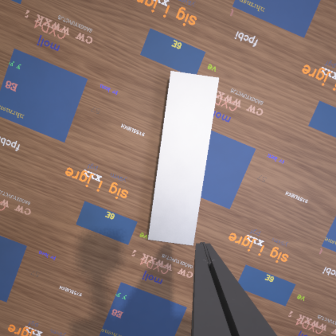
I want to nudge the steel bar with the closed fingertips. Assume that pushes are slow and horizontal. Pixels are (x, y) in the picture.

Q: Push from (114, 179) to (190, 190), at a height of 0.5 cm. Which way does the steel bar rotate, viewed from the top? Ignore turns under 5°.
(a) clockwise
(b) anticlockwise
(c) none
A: b
